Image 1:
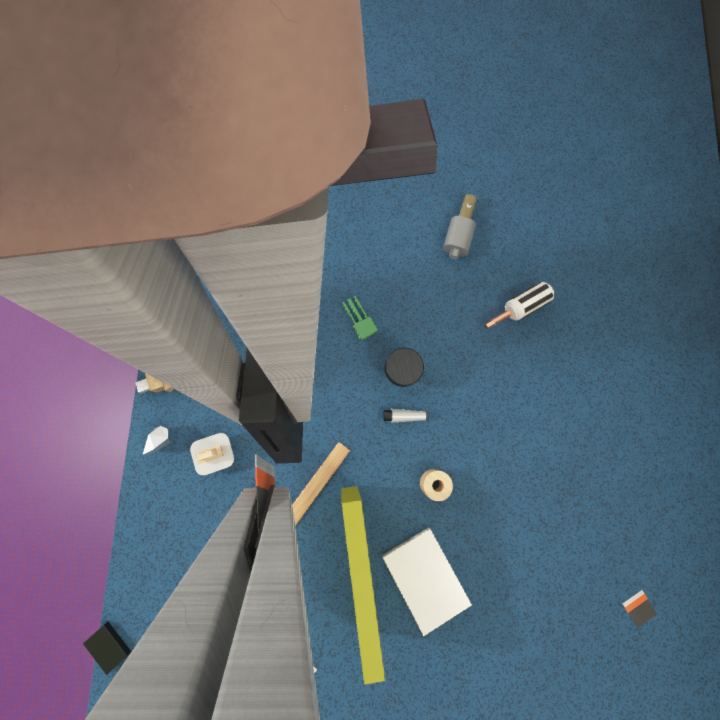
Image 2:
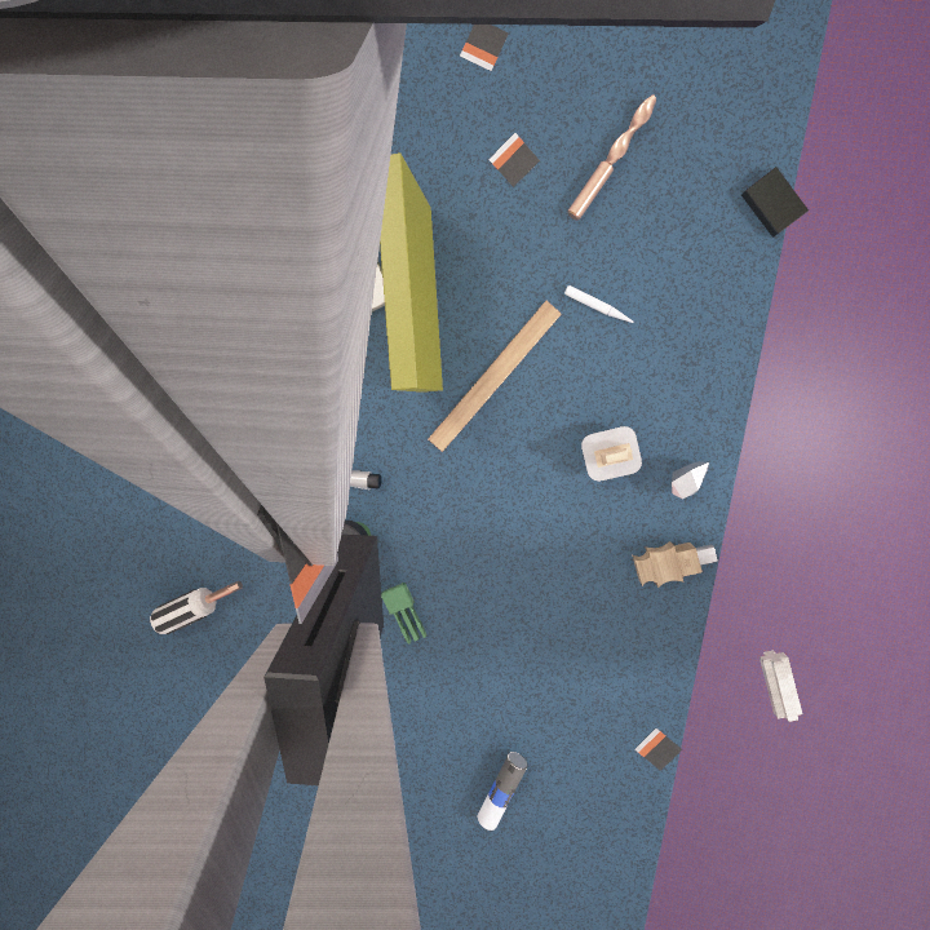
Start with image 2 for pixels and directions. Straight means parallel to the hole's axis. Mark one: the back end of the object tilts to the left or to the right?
left
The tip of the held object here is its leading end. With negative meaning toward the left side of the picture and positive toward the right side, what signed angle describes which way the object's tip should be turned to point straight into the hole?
-3°
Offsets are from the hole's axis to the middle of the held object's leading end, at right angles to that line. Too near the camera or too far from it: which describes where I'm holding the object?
Too near the camera.
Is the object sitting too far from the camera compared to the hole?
No
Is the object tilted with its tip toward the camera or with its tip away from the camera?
It's tilted 7° with its tip toward the camera.
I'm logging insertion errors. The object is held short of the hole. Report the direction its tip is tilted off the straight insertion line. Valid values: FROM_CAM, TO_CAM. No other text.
TO_CAM
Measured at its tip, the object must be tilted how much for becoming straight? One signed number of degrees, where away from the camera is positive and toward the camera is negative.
+7°
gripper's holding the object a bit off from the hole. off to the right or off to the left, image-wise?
to the left
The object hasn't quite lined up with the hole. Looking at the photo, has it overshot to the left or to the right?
It has overshot to the left.
